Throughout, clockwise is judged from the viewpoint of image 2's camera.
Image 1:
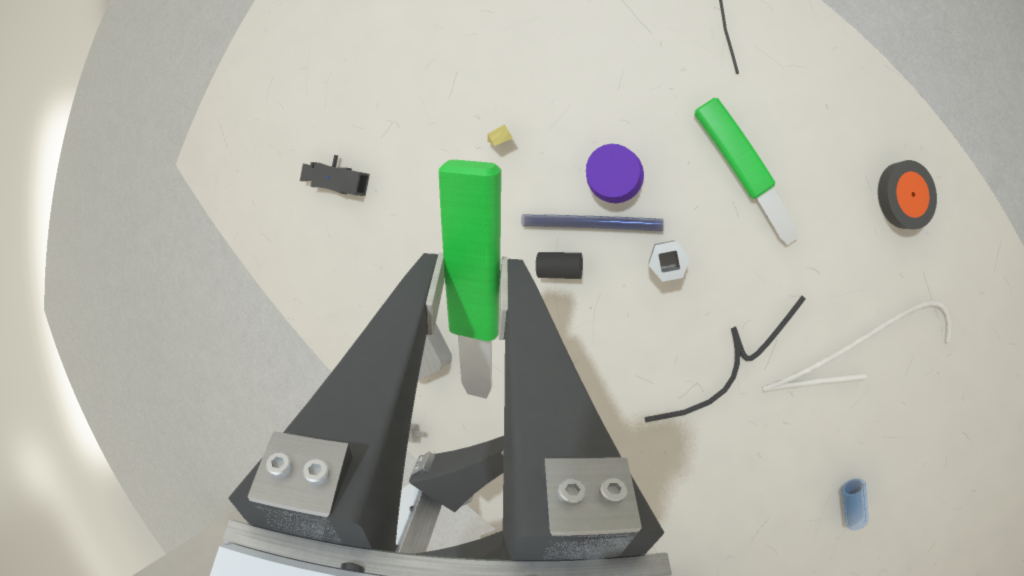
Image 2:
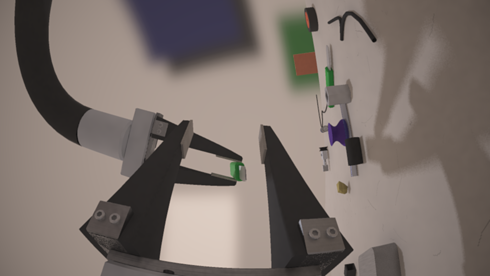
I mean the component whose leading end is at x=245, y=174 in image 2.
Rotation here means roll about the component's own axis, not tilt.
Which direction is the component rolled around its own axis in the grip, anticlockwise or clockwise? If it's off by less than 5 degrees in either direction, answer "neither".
anticlockwise
